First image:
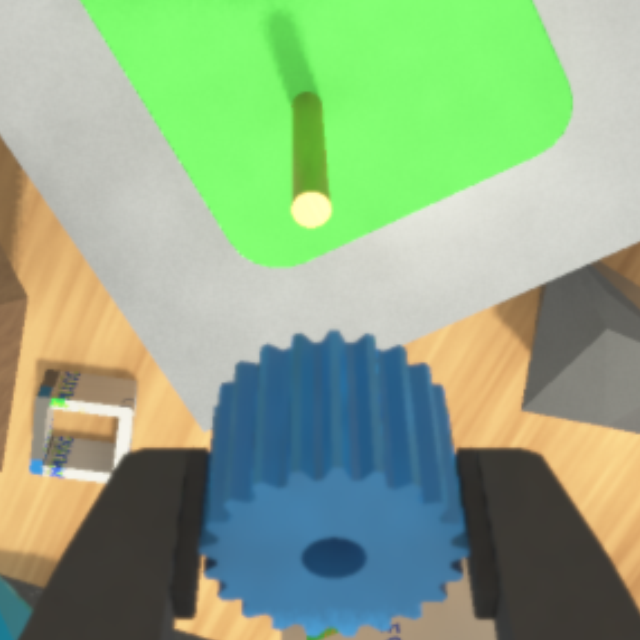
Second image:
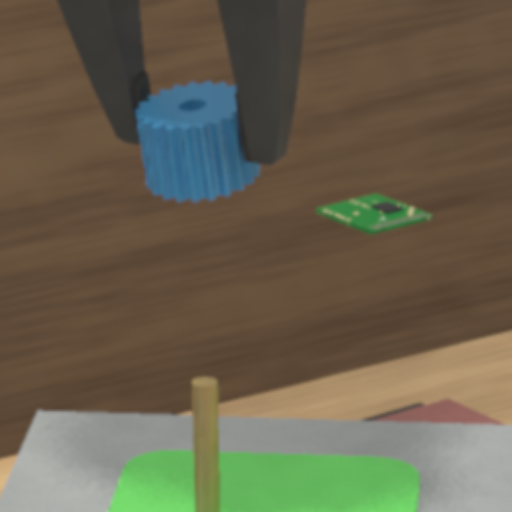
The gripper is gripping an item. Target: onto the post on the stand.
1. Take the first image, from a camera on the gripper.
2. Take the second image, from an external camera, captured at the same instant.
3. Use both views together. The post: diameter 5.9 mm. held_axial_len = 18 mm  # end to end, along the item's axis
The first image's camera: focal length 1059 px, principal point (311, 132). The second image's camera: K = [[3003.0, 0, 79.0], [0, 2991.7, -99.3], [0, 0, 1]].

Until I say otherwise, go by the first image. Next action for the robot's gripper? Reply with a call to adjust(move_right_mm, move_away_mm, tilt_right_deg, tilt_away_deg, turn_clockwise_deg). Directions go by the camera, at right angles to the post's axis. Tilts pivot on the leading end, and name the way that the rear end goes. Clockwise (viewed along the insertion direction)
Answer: adjust(-1.1, -0.4, 2, -10, 0)

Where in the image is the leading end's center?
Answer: (331, 416)

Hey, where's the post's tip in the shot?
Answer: (311, 209)

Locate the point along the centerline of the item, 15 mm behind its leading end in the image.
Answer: (333, 534)

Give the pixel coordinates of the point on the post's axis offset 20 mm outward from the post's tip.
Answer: (314, 276)

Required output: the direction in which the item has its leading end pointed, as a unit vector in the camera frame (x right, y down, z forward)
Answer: [0.00, -0.54, 0.84]

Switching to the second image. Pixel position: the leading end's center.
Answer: (203, 176)

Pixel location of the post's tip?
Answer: (204, 381)

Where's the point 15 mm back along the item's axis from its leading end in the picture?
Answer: (194, 115)

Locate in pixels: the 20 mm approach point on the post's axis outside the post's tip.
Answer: (202, 298)

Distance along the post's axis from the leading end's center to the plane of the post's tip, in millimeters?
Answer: 49.3 mm

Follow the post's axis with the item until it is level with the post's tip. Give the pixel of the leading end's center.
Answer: (207, 383)

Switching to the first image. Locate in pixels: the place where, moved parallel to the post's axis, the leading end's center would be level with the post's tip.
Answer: (319, 211)
